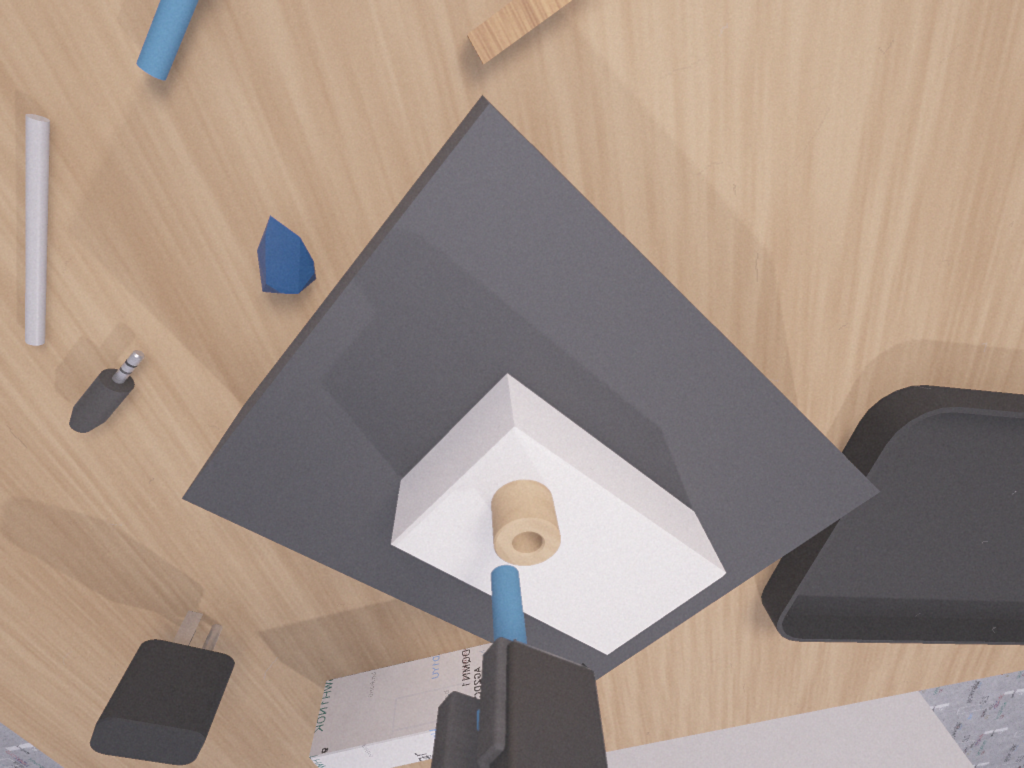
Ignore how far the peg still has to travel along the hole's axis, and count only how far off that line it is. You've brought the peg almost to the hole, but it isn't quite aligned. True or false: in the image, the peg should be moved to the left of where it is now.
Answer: False
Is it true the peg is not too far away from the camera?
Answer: No
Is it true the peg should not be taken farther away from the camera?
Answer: Yes
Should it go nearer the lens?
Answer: Yes
